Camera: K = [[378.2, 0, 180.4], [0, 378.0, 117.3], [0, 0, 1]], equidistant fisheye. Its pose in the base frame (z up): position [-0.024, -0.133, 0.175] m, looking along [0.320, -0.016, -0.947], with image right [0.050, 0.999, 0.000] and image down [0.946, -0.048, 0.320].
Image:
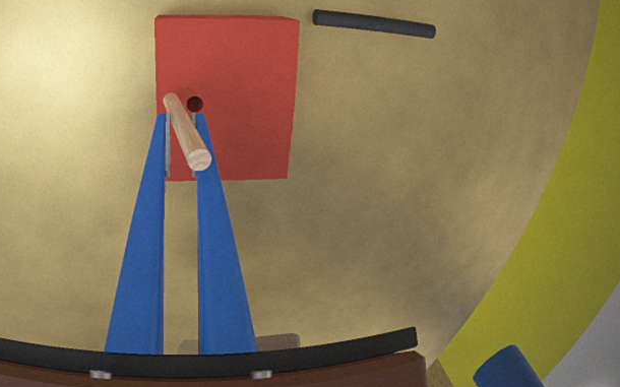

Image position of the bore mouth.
(194, 104)

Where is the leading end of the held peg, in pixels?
(170, 100)

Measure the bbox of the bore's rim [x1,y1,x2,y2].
[186, 96, 203, 112]

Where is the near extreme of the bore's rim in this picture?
(194, 96)

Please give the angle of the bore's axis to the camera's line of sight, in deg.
17°

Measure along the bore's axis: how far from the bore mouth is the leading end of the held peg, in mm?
7.8 mm

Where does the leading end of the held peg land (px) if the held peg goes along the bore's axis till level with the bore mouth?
(171, 95)

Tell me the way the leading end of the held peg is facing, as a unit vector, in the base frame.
[0.00, -0.15, -0.99]

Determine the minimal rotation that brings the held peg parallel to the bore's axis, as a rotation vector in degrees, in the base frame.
[9, 0, 0]

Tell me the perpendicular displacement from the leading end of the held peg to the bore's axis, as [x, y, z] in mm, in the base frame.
[4.3, 9.3, 0.0]

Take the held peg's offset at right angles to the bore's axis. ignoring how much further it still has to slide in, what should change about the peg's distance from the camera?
make it farther

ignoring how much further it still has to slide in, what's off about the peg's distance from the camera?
it's too close

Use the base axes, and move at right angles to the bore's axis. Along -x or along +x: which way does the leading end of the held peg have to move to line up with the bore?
+x

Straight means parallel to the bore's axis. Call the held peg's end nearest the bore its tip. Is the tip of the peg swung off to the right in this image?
No.

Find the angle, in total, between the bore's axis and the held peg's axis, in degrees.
9°
